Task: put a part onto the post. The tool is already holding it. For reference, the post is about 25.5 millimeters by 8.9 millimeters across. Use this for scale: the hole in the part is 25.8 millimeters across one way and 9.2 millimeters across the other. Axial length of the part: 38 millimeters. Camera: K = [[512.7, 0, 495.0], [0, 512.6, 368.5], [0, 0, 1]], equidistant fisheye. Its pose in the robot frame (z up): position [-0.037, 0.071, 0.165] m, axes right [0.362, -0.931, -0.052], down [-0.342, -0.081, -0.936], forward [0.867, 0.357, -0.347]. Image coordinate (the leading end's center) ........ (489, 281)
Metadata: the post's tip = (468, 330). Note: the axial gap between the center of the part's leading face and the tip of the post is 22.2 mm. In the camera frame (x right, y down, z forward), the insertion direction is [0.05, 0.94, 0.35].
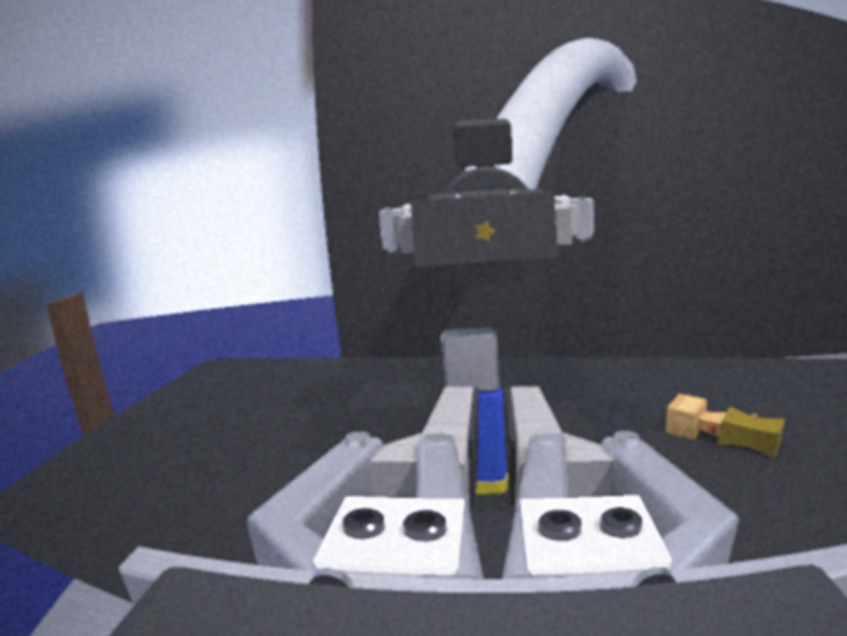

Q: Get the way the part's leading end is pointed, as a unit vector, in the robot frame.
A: [-0.03, -0.03, -1.00]
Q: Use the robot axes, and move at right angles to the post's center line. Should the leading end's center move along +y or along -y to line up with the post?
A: +y
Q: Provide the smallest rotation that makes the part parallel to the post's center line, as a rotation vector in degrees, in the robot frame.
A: [2, -2, 0]
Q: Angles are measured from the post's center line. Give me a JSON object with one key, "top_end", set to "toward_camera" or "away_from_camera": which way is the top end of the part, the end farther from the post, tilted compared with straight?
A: {"top_end": "away_from_camera"}
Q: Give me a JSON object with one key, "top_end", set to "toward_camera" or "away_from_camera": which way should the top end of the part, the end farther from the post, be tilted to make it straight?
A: {"top_end": "toward_camera"}
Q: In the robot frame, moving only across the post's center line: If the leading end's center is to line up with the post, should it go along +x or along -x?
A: -x
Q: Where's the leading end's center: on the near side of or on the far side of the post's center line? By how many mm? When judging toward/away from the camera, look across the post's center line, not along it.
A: Can't tell exactly from this view: somewhere between 2.0 mm to the near side and 11.0 mm to the far side. I'd look again from closer, or from another side.
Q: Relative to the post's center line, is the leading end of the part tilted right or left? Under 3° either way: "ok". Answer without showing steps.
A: ok
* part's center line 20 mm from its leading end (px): (486, 237)
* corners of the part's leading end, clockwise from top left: (457, 281), (521, 276), (523, 280), (455, 285)
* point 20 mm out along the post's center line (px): (465, 287)
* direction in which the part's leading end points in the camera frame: [0.07, 0.95, 0.31]
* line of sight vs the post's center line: 74.2°
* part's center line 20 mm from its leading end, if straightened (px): (486, 237)
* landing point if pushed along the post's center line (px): (491, 327)
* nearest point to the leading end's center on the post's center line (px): (465, 283)
